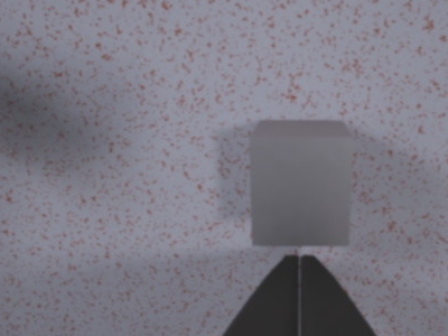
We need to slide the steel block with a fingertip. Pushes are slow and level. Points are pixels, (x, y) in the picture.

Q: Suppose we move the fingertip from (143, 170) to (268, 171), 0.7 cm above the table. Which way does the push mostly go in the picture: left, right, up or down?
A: right

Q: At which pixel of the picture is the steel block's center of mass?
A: (300, 177)

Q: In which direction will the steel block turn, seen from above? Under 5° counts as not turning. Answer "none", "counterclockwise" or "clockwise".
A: none
